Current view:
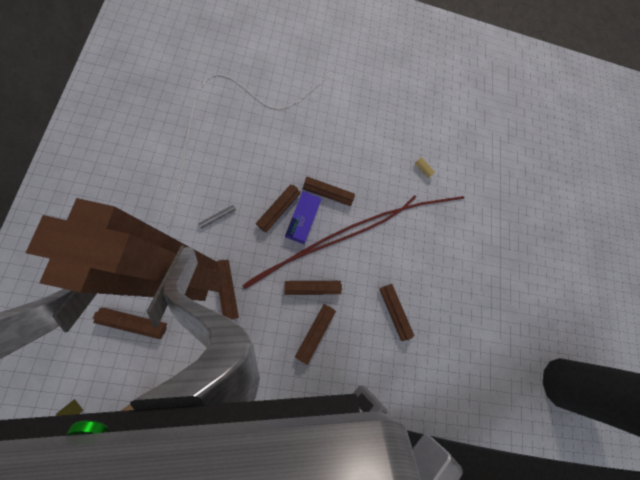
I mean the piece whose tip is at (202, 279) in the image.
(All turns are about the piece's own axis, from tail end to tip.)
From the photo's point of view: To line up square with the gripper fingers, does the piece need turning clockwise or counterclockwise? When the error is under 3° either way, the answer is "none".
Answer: counterclockwise
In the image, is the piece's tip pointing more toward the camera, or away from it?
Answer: away
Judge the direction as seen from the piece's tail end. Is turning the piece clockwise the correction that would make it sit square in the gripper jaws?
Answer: no
